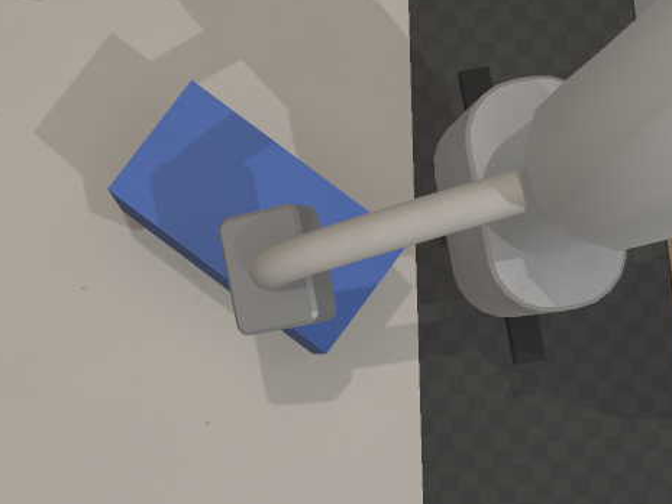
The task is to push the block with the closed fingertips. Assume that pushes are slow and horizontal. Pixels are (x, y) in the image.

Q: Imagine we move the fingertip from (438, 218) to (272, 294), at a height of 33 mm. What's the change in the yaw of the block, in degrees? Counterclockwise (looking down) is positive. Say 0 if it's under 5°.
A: -36
